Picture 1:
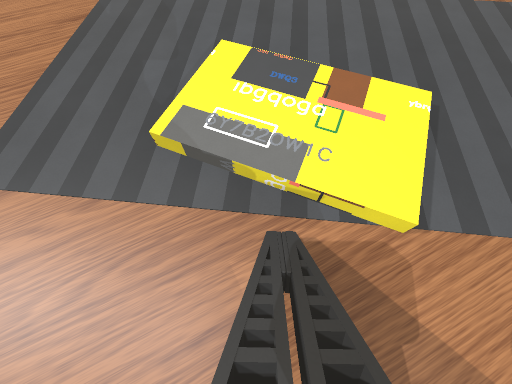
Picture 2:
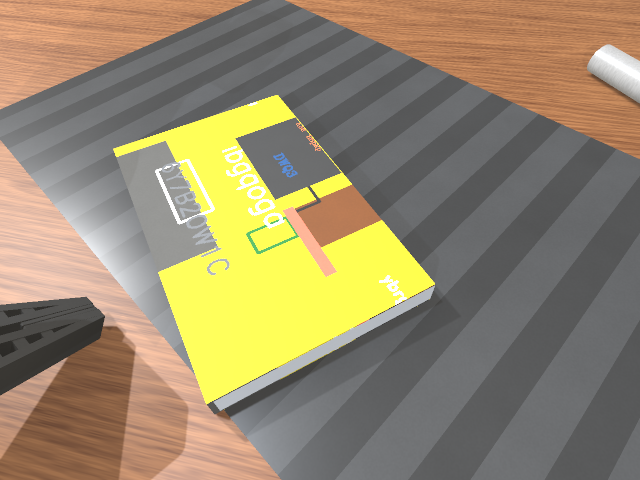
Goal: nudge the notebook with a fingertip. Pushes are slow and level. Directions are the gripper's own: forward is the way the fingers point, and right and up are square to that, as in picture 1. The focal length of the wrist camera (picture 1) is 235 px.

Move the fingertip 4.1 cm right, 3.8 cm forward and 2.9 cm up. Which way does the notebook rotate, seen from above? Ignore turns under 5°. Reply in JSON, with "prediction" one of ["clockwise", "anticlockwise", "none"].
{"prediction": "anticlockwise"}

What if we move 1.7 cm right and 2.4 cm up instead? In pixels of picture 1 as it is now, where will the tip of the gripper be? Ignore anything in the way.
(326, 193)

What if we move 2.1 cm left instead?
(233, 240)

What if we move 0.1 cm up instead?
(280, 239)

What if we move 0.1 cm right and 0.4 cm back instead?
(283, 247)

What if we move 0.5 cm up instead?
(281, 230)
